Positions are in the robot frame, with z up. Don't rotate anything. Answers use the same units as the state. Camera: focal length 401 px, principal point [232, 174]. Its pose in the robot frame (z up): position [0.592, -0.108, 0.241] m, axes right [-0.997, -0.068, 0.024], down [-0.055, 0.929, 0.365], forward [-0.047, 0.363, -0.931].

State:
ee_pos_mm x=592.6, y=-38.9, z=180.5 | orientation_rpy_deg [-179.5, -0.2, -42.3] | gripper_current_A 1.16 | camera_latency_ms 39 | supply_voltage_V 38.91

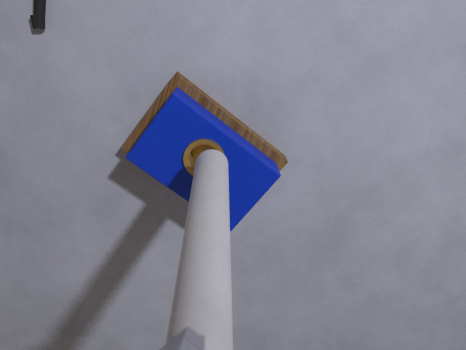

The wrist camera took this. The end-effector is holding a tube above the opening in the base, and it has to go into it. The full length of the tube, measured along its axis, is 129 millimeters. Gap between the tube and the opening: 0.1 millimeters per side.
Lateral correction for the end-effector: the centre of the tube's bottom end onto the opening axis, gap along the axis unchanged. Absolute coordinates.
x=596.9, y=-34.4, z=180.5
